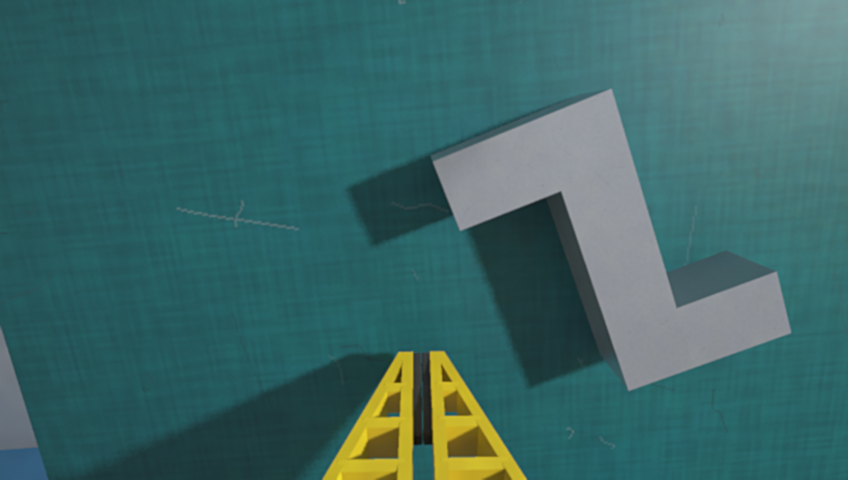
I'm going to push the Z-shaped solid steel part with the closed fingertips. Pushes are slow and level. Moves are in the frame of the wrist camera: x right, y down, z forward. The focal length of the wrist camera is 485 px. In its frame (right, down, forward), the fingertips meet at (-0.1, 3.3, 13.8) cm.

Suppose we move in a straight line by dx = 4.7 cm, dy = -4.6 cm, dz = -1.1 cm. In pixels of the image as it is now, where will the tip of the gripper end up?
(599, 192)

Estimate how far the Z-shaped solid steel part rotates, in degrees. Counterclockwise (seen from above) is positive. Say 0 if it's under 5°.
-19
